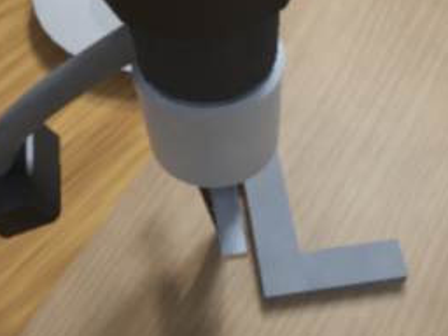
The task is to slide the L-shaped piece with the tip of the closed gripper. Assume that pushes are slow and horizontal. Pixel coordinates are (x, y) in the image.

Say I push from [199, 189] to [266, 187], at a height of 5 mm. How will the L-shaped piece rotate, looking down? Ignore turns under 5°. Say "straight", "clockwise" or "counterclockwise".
clockwise
